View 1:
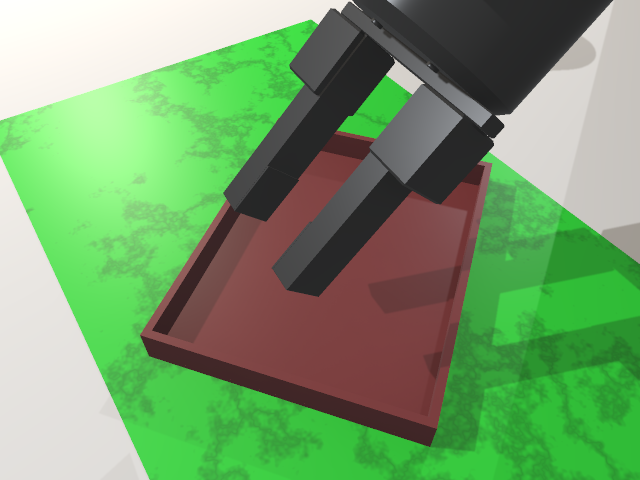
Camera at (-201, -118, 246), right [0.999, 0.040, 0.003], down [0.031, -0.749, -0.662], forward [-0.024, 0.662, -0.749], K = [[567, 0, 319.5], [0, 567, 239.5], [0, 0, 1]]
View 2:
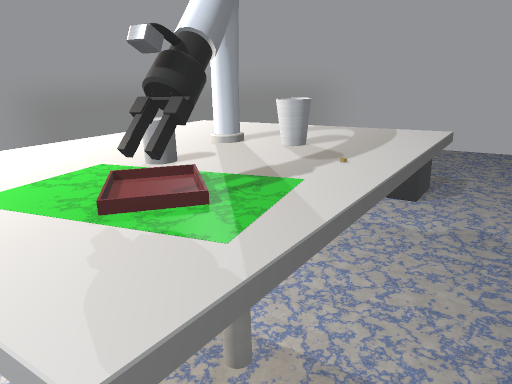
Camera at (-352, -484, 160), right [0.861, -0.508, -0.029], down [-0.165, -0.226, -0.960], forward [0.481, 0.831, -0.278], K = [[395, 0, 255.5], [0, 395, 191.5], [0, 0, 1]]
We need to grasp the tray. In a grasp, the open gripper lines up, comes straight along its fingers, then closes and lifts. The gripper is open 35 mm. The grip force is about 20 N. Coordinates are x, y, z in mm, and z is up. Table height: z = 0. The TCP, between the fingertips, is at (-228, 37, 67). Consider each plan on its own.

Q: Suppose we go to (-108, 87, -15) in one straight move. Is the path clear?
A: No

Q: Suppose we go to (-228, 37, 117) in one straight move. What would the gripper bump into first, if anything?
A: Nothing

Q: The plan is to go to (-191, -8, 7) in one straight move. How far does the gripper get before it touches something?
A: About 58 mm

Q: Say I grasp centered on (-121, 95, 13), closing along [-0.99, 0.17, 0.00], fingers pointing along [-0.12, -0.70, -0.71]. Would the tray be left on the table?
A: No

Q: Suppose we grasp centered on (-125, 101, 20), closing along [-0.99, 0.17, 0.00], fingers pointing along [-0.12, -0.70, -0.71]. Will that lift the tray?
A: Yes.

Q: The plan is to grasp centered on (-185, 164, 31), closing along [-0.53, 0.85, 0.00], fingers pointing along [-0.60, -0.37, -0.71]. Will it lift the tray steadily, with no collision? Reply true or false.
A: false

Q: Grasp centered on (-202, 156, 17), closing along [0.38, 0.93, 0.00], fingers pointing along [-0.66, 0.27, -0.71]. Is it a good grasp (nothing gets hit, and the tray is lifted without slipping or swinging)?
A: No.

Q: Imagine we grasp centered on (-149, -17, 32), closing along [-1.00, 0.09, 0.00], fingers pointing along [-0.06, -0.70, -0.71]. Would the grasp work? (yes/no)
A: no
